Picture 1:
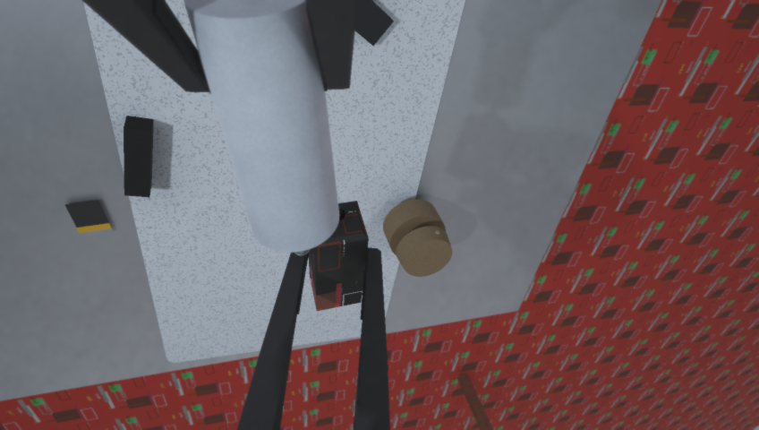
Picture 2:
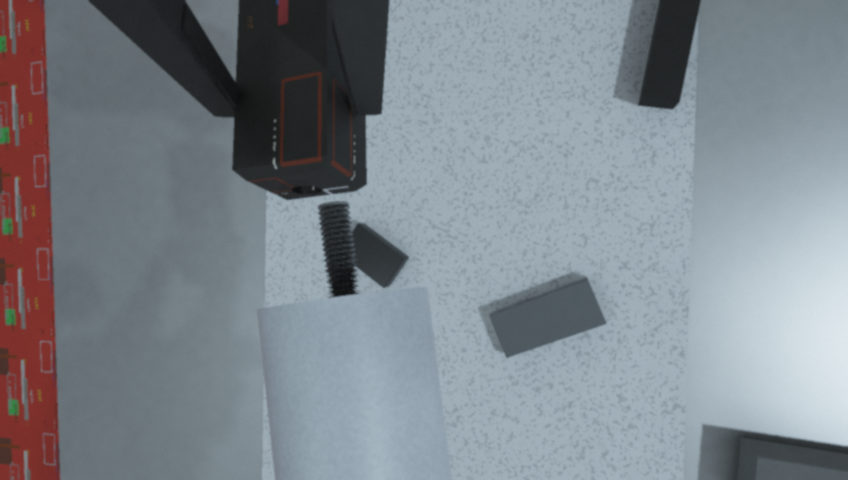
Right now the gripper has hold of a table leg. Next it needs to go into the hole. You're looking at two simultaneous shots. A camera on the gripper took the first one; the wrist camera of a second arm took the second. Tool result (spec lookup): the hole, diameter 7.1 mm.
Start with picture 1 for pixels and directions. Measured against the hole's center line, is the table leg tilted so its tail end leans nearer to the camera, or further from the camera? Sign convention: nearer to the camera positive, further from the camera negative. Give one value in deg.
-6
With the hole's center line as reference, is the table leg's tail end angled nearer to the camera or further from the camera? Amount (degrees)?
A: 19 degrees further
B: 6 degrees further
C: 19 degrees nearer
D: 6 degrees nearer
B
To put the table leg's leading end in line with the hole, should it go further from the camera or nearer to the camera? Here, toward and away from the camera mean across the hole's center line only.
Further
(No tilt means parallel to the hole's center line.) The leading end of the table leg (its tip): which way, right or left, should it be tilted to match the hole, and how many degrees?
Left, 5°
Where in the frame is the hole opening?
x=337, y=214
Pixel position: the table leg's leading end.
x=302, y=249
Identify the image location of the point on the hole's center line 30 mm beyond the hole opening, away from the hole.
x=338, y=165
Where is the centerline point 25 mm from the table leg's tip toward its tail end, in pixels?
x=292, y=201
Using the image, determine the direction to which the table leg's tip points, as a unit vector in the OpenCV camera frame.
[0.01, 0.69, 0.73]
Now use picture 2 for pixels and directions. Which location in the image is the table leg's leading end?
x=333, y=204
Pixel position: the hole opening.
x=306, y=190
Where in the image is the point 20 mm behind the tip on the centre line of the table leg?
x=346, y=314
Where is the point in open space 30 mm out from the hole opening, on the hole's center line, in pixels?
x=305, y=318
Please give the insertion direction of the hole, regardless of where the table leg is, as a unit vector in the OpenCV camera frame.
[-0.04, -0.98, 0.20]
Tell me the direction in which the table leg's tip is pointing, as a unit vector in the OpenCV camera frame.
[-0.13, -0.98, 0.11]
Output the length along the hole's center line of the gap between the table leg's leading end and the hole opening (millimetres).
11.3
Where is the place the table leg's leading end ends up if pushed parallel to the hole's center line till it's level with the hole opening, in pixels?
x=333, y=145
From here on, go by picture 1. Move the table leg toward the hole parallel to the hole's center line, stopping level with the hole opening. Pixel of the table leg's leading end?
x=303, y=265
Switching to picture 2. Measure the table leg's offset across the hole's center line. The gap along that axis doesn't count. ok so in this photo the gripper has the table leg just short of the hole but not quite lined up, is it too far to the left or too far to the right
too far to the right
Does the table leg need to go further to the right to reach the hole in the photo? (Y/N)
N
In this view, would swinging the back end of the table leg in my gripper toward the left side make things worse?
No
